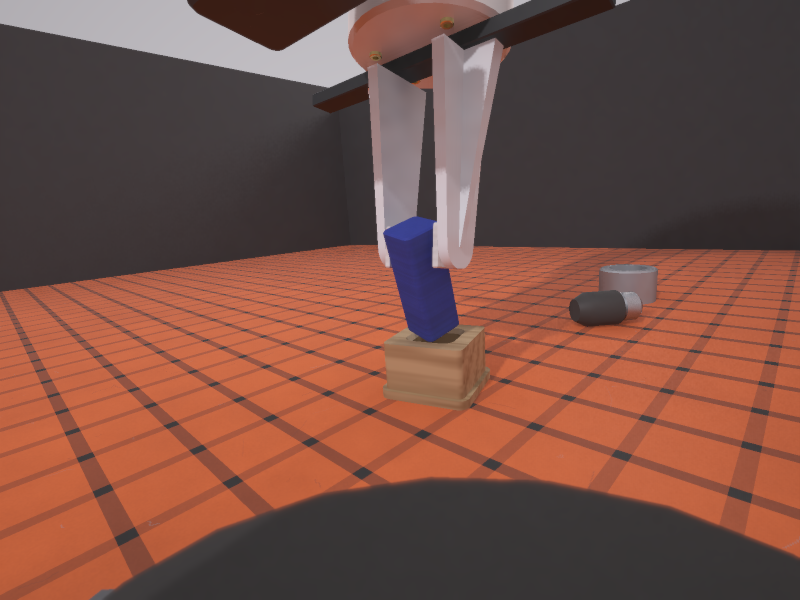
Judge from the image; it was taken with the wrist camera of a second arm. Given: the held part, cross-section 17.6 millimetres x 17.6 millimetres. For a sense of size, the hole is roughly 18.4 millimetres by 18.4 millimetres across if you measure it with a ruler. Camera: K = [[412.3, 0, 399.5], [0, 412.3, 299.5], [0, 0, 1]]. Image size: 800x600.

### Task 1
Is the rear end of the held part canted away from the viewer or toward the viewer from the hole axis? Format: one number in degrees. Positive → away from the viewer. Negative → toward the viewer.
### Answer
-19
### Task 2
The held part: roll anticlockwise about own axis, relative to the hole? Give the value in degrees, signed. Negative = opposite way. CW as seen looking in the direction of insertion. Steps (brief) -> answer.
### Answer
Across its tip, its midline runs from [419, 336] to [447, 318]
Matched to the hole, that would run from [427, 338] to [439, 316]
So it's rolled about 30° clockwise
Final answer: -30
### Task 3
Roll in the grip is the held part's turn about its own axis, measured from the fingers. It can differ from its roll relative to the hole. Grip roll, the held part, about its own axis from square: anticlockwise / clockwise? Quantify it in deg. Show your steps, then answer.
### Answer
Across its tip, its midline runs from [419, 336] to [447, 318]
Square in the fingers, that would run from [424, 337] to [442, 317]
So it's rolled about 19° clockwise
Final answer: clockwise, 19°
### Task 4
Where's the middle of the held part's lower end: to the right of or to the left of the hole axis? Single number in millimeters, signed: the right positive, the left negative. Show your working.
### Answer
Tip at [433, 327], hole at [435, 334]
Gap along the axis ≈ 4.0 mm
Pushed straight in, it lands at [434, 335]
Its miss has a component of 1.7 px to the left
Scale that way ≈ 2.25 px/mm
Offset = 1.7 / 2.25 = 0.8 mm
Final answer: -0.8
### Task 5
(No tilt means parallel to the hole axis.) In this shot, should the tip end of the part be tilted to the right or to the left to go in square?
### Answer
It should be tilted to the left.
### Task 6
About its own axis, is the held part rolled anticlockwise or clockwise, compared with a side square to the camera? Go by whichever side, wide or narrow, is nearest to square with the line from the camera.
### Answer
anticlockwise
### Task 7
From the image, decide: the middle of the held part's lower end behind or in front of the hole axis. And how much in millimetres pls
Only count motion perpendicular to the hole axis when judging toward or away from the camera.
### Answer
in front, 1.8 mm
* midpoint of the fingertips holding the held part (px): [424, 268]
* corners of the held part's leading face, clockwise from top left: [408, 329], [435, 312], [459, 324], [431, 343]
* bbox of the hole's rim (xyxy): [408, 327, 462, 342]
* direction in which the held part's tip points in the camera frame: [0.22, 0.84, 0.49]
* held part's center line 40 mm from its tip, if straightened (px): [429, 235]
